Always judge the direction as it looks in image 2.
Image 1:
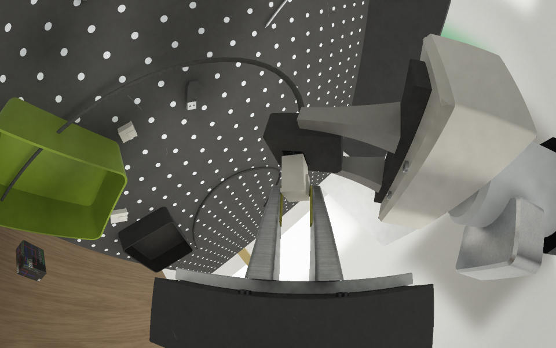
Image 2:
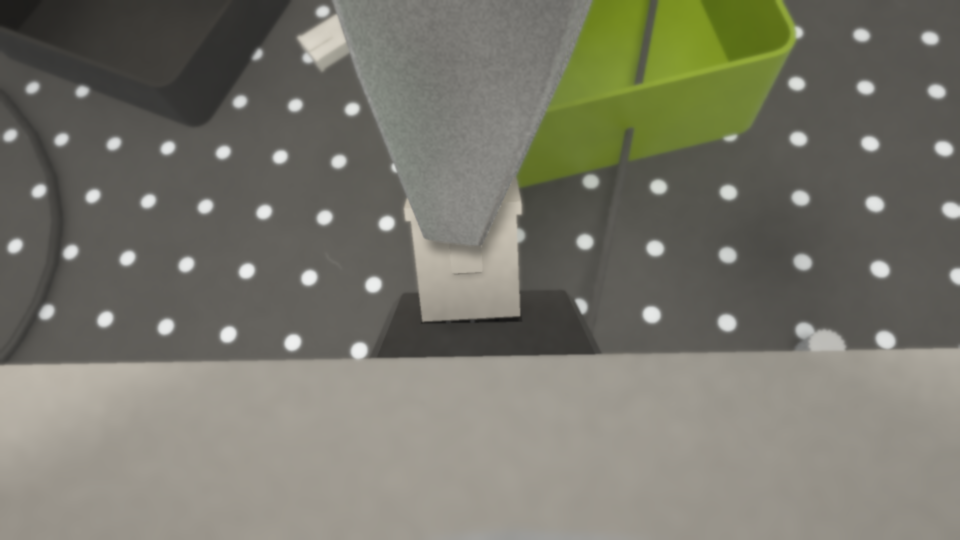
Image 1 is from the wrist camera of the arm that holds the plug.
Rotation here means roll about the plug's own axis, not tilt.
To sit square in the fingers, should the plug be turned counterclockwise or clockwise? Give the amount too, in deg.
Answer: 12° clockwise
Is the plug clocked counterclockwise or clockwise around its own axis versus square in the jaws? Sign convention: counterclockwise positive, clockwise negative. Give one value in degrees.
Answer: 12
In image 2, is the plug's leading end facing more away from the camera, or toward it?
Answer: Away
